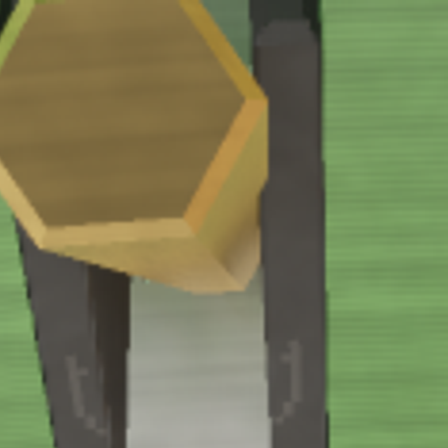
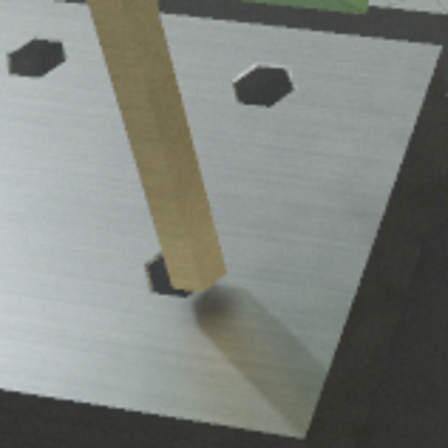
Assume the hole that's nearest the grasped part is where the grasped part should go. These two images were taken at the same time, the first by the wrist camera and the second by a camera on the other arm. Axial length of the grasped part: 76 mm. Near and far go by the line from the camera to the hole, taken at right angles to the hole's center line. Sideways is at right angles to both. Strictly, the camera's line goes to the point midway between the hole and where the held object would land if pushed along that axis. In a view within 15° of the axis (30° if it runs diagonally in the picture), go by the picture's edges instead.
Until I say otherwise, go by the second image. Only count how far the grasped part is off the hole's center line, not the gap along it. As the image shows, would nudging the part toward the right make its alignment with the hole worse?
Yes

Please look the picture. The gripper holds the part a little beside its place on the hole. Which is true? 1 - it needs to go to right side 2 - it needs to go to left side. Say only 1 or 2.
2

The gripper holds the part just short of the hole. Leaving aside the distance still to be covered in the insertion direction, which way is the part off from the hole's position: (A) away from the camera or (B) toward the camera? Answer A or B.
B

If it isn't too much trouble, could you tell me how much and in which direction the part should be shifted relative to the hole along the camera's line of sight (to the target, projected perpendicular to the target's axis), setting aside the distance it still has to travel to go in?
3 mm away from the camera
